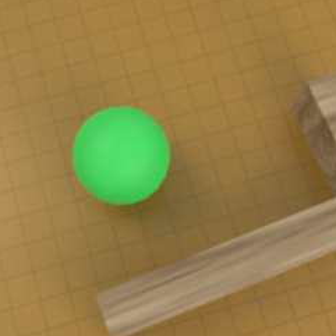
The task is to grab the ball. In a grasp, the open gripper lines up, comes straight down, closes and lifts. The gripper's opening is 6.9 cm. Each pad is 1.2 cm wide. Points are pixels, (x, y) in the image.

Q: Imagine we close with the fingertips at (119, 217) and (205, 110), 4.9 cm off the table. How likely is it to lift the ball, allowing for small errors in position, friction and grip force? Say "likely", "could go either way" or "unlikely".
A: unlikely
